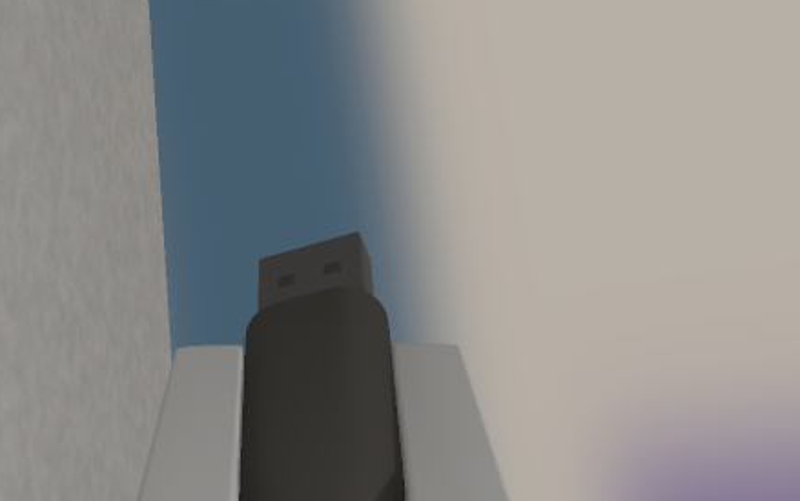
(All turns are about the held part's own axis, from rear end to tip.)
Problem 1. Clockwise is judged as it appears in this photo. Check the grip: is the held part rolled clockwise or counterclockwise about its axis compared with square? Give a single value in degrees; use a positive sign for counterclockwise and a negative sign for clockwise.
18
